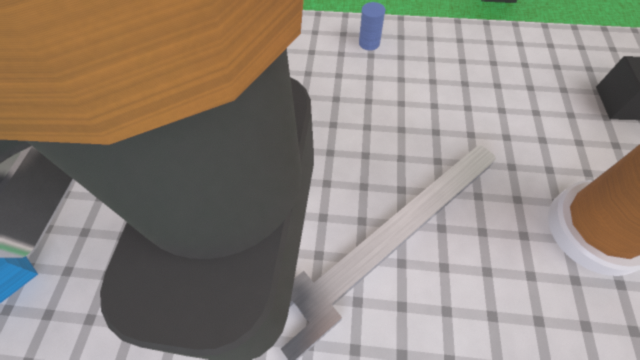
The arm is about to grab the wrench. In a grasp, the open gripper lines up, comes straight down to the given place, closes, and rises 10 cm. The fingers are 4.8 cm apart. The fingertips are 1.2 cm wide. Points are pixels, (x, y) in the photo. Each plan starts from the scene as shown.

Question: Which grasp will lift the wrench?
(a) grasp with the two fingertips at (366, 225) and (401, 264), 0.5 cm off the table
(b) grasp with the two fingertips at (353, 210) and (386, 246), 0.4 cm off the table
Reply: (a)

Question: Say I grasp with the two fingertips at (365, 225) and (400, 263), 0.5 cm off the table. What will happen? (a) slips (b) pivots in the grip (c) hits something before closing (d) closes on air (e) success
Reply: e

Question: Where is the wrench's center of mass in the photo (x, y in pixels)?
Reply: (382, 243)
